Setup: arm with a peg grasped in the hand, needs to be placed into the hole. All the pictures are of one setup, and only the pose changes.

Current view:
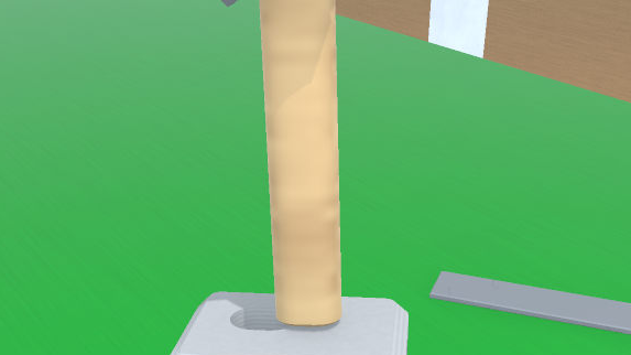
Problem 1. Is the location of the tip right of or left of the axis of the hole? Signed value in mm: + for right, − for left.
+5.0
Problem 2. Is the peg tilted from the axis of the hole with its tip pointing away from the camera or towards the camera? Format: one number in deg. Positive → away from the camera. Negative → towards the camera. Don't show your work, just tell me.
-4
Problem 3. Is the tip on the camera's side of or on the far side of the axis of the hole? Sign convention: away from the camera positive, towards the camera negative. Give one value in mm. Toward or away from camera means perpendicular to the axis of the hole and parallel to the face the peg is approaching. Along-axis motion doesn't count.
-1.0
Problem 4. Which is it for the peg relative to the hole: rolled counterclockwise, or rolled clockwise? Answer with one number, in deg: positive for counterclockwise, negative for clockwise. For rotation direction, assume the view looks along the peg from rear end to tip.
0
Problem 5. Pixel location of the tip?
[309, 318]
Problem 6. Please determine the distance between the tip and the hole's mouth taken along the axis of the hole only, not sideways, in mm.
0.3

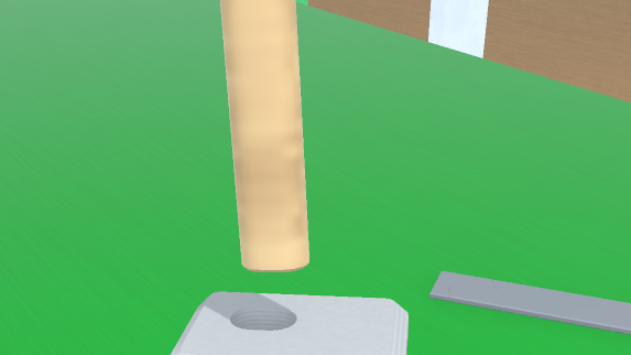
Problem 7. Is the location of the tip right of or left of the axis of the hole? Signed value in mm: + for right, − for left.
+1.6
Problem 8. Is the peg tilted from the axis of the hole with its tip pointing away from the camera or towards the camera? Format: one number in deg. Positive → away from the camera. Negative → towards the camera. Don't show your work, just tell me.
-6
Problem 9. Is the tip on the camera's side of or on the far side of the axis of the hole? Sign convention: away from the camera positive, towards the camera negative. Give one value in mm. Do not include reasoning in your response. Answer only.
-1.1
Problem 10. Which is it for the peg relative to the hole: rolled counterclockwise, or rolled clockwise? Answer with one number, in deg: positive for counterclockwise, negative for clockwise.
-3
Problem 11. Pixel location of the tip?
[276, 265]
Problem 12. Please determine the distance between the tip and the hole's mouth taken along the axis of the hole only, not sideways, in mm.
6.8
